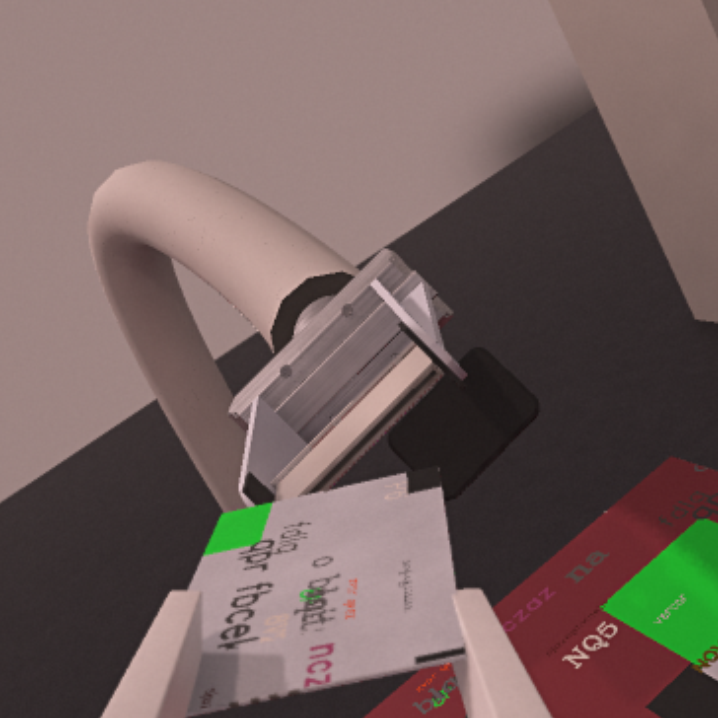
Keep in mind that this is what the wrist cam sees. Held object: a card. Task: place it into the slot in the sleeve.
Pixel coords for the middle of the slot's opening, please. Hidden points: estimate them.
(358, 448)
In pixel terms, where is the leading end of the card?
(329, 491)
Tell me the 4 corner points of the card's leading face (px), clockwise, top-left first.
(227, 512), (432, 466), (433, 469), (228, 515)
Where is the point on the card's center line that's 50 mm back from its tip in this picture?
(313, 586)
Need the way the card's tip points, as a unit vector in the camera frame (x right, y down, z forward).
[0.05, -0.12, 0.99]
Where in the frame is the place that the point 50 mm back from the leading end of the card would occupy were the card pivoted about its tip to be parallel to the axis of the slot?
(333, 563)
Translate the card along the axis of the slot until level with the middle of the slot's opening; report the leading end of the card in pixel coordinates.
(329, 478)
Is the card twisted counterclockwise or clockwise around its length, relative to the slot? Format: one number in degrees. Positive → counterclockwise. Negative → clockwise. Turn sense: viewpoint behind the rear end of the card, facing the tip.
-31
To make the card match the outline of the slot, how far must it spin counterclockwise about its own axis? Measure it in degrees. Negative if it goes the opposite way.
31
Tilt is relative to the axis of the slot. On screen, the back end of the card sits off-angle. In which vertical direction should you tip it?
Up
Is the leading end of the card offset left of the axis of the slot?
Yes
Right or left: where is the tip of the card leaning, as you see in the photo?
right
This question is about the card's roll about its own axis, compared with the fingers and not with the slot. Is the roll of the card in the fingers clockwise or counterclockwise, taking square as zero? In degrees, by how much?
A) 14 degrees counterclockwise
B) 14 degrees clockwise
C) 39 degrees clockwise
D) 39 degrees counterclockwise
A
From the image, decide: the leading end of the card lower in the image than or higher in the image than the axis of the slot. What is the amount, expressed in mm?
Lower, 7.7 mm
